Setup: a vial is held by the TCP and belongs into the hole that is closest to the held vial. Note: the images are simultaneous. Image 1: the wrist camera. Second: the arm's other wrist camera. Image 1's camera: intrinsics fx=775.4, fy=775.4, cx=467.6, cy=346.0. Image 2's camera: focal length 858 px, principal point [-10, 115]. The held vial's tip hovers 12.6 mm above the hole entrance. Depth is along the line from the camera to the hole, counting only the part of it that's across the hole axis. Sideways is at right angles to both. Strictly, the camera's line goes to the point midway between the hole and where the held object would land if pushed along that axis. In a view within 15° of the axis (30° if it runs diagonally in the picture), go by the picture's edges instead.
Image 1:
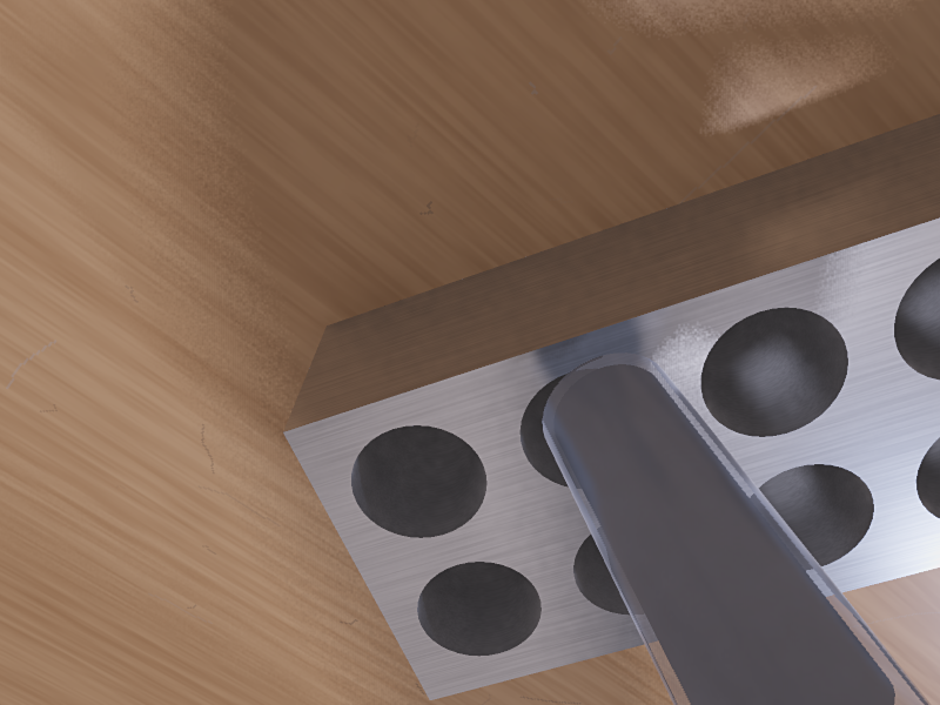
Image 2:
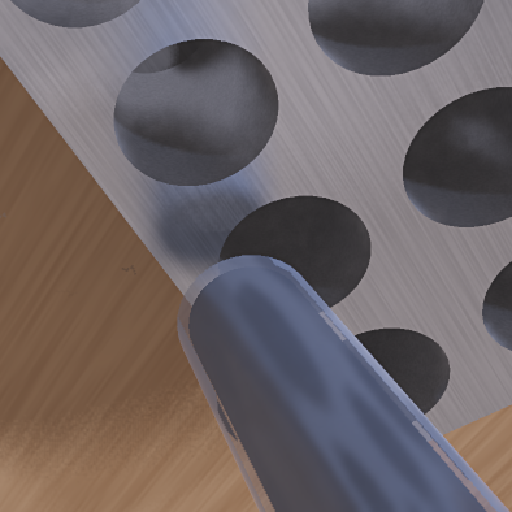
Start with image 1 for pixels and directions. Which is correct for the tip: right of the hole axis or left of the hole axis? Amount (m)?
right, 0.0040 m
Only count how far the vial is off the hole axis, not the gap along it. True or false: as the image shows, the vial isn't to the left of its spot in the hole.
True
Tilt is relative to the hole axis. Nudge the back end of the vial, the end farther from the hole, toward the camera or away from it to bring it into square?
Toward the camera
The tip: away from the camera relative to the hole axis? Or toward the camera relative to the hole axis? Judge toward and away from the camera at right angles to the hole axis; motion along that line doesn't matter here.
toward
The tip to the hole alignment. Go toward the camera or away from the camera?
away
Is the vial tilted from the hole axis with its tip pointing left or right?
left
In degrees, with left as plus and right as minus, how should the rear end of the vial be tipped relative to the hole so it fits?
+10°
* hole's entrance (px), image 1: [590, 431]
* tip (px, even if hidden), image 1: [606, 408]
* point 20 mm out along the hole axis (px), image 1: [606, 490]
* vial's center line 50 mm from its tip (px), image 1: [749, 636]
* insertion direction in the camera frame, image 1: [0.00, -0.43, 0.90]
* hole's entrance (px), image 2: [294, 260]
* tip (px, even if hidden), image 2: [244, 317]
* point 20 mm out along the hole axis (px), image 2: [331, 331]
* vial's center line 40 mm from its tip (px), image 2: [338, 460]
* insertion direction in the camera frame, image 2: [0.01, -0.44, 0.90]
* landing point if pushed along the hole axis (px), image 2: [227, 273]
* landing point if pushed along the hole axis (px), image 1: [595, 375]
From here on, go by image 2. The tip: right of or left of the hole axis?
left
